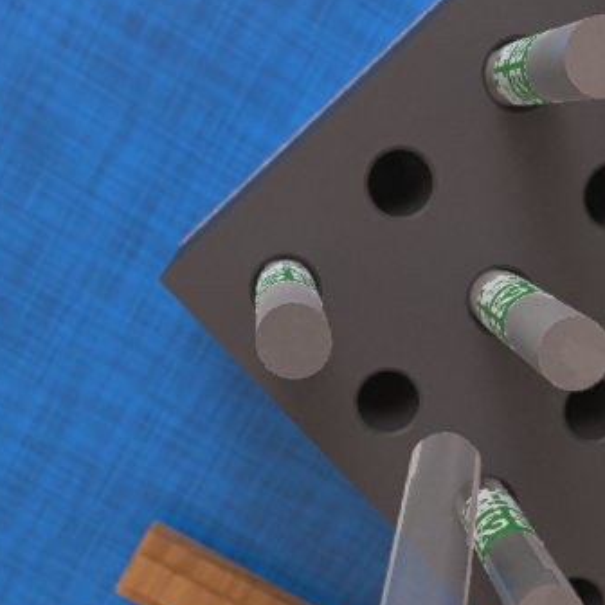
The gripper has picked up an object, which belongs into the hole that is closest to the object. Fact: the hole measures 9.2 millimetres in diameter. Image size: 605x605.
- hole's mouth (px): (388, 402)
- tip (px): (446, 461)
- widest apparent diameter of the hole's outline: 63 px
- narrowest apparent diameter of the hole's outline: 61 px
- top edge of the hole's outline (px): (388, 371)
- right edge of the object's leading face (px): (478, 463)
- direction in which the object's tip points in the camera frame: [0.09, -0.49, 0.87]
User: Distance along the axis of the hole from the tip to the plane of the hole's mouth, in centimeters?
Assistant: Hard to tell when looking along the axis: roughly 2.70 to 4.80 cm. A side view would help.
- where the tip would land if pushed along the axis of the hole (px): (408, 393)
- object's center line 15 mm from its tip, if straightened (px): (464, 494)
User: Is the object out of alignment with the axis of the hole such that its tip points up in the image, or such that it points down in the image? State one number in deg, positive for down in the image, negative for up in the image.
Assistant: -12.4
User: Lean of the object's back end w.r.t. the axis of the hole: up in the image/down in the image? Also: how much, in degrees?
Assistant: 12.4 deg down
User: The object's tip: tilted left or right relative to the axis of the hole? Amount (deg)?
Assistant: 10.9 deg right
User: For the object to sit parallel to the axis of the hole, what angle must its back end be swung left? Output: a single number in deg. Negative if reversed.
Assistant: -10.9
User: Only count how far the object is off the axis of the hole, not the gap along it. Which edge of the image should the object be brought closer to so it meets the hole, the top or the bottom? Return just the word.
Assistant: bottom
